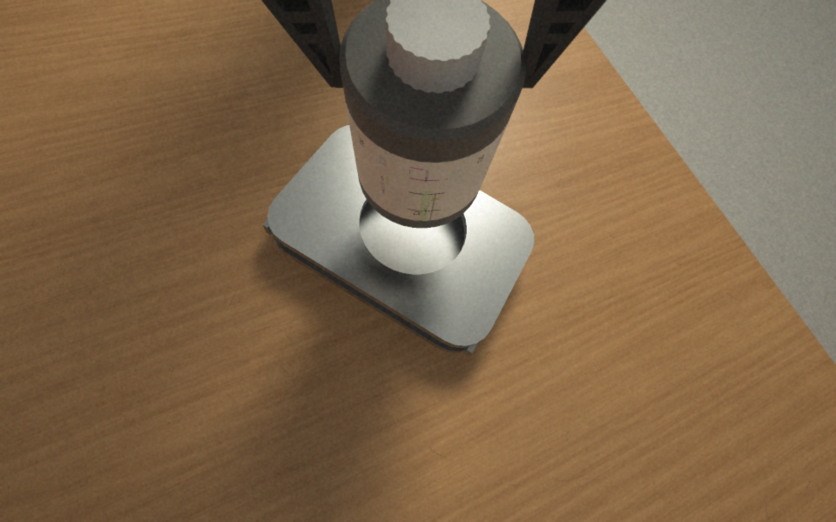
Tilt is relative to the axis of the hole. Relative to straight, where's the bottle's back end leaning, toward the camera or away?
It's leaning toward the camera.

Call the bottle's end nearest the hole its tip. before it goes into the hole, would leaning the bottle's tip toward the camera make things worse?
no

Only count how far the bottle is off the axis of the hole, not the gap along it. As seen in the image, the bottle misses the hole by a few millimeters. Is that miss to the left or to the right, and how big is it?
To the left, 4 mm

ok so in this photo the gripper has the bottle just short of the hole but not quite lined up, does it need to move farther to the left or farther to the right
farther to the right

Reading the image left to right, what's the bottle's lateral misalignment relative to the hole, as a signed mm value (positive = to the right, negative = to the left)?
-4 mm

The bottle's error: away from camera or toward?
Away from the camera.

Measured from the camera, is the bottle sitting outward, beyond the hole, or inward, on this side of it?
Outward

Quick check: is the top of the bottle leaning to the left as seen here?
Yes.

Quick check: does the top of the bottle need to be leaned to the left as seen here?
No.

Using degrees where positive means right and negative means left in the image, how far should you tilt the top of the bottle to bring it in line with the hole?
4°
